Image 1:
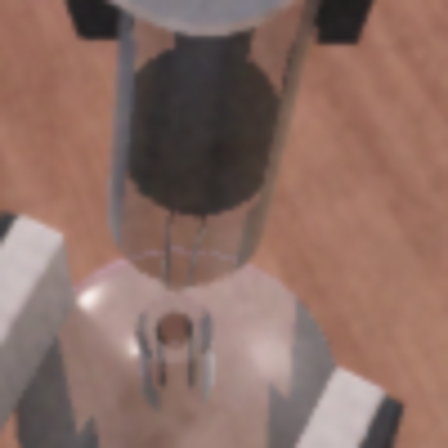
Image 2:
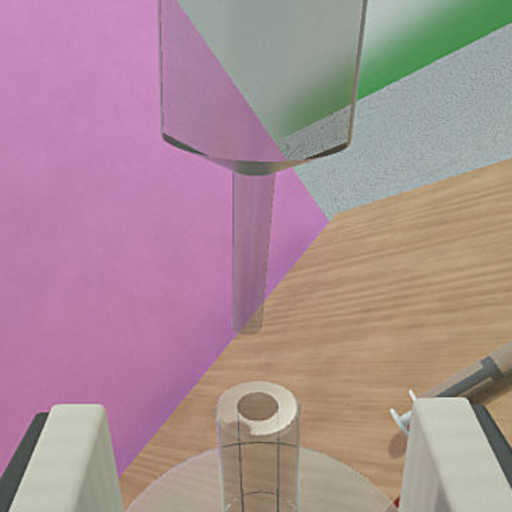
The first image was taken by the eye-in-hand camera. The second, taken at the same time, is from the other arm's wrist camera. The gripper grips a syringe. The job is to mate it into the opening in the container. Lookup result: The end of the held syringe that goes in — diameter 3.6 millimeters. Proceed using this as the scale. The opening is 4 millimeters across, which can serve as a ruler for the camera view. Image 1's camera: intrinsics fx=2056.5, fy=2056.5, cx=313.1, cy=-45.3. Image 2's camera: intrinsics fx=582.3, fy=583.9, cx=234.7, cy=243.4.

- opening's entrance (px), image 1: [174, 329]
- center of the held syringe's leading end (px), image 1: [177, 280]
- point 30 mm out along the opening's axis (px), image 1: [167, 217]
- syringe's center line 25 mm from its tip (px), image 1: [192, 181]
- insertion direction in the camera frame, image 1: [-0.04, 0.50, 0.86]
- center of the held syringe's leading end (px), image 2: [246, 326]
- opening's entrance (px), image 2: [257, 406]
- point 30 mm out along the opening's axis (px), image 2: [249, 91]
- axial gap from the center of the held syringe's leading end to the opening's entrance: 7.5 mm
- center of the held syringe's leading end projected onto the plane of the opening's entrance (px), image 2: [248, 388]
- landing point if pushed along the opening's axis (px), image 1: [178, 306]
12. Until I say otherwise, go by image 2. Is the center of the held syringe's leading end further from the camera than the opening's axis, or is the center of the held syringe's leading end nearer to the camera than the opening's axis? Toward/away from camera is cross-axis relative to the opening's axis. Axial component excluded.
further
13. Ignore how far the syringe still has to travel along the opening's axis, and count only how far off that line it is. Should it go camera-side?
Yes.
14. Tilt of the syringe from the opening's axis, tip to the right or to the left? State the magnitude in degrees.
4° left
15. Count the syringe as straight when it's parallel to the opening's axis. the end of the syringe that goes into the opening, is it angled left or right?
left
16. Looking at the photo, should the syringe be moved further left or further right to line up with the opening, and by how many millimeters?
Further right, 0.8 mm
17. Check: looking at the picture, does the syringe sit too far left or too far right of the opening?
Too far left
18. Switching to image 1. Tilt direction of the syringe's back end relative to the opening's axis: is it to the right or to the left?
right
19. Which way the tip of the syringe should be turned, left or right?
It should be turned to the right.
